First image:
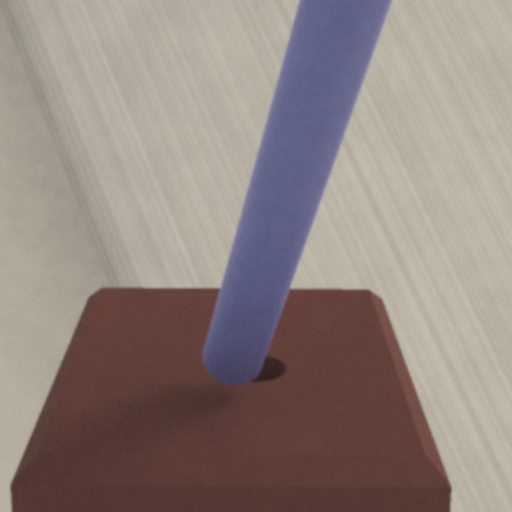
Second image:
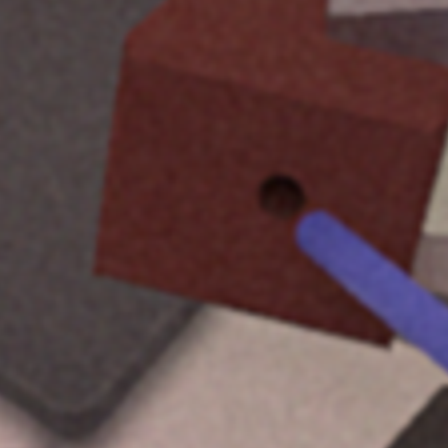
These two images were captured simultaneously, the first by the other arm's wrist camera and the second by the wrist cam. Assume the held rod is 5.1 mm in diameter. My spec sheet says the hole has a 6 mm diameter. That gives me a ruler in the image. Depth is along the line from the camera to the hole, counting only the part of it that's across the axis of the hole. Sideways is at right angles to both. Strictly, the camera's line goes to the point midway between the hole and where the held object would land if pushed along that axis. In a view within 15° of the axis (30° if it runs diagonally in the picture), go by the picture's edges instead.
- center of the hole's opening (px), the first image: (253, 367)
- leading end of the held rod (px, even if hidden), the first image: (231, 361)
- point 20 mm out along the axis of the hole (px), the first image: (255, 148)
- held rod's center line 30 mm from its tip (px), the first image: (313, 101)
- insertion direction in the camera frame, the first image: [-0.01, 0.97, 0.26]
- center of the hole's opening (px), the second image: (281, 197)
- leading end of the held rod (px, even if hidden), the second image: (315, 231)
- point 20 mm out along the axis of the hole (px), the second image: (241, 271)
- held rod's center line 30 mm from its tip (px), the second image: (434, 329)
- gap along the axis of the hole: 2.8 mm
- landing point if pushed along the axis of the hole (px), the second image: (319, 221)
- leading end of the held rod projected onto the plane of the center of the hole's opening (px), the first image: (231, 392)

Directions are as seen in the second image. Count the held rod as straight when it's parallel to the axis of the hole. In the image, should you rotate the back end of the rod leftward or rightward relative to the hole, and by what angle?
Leftward, 29°

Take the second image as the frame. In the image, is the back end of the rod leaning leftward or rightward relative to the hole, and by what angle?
Rightward, 29°

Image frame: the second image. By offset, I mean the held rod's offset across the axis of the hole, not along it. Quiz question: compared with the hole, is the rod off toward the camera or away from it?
Away from it

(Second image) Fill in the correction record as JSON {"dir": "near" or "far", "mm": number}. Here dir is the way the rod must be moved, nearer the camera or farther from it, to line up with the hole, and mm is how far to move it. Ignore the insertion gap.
{"dir": "near", "mm": 0.7}

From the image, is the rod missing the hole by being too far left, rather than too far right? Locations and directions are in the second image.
No

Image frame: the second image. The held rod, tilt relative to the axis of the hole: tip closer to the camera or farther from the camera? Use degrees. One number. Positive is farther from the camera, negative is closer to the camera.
+19

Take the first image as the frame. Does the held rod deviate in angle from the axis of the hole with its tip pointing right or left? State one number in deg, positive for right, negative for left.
-10
